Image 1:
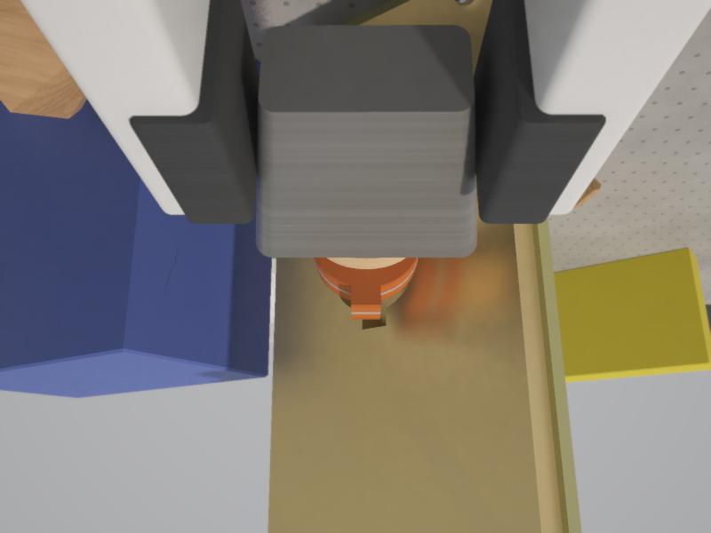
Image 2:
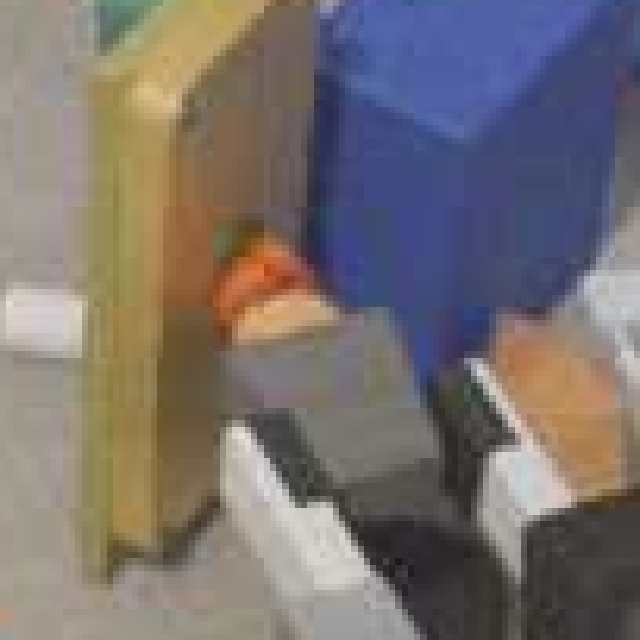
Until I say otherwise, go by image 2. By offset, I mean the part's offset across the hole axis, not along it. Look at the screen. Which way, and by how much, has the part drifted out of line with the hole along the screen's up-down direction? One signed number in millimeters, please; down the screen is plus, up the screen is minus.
+1.3 mm
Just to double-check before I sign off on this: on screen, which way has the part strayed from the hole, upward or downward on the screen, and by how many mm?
Downward, 1.3 mm
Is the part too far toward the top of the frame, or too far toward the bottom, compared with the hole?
Too far toward the bottom
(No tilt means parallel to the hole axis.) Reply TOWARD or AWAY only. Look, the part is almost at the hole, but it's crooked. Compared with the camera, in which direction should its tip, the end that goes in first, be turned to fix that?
TOWARD
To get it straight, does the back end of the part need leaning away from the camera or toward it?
Away from the camera
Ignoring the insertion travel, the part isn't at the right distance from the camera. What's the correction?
Move it farther from the camera.
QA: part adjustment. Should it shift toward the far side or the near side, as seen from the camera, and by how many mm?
Far side, 1.8 mm
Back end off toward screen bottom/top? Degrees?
Toward screen bottom, 26°
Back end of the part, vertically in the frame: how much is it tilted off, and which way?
26°, down
